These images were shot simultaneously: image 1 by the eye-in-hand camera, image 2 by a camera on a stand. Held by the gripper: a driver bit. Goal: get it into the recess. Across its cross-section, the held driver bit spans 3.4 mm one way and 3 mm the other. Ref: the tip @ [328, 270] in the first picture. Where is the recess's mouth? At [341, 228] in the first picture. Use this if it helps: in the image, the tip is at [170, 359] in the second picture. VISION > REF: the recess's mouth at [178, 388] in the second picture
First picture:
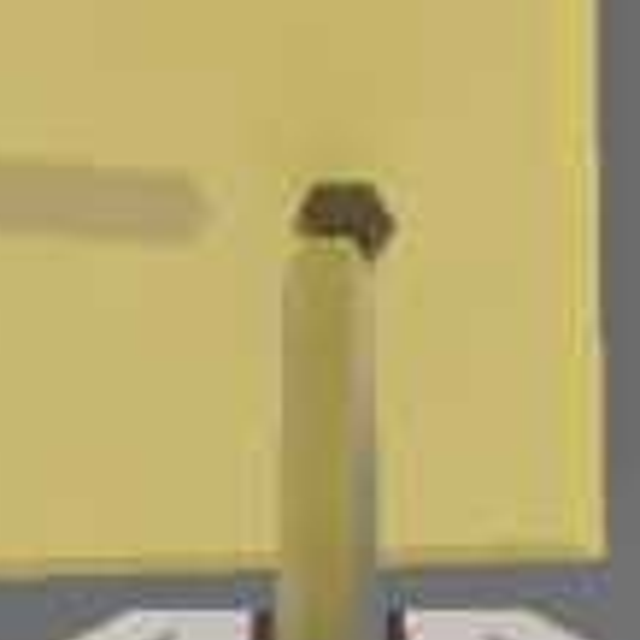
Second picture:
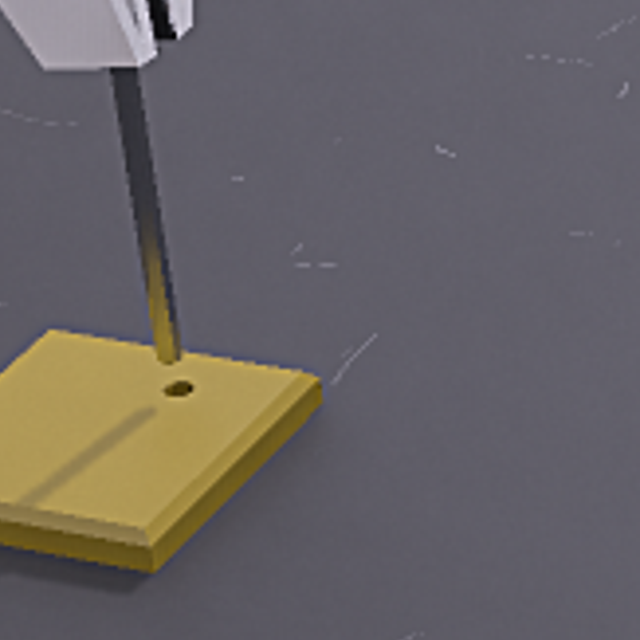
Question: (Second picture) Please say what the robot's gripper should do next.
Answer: Turn the driver bit 2° counterclockwise, as seen from its back end. Then guide it straight in.
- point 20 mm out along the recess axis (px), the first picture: [342, 446]
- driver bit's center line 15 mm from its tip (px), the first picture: [328, 436]
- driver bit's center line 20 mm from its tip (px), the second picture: [148, 224]
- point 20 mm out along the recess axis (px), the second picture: [157, 255]
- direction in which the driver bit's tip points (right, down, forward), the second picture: [0.05, 0.89, 0.44]
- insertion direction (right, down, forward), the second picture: [0.05, 0.89, 0.44]
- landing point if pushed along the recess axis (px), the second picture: [175, 390]
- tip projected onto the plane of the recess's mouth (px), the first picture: [328, 223]
